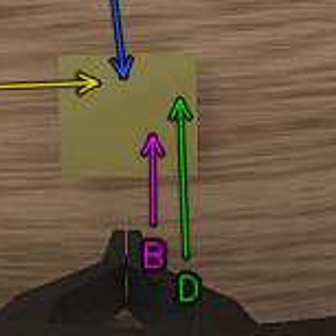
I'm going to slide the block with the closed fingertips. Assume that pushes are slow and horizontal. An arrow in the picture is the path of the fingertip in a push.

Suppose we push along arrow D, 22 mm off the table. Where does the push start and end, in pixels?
From (185, 257) to (179, 100)

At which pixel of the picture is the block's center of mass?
(128, 112)

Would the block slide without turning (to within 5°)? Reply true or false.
false
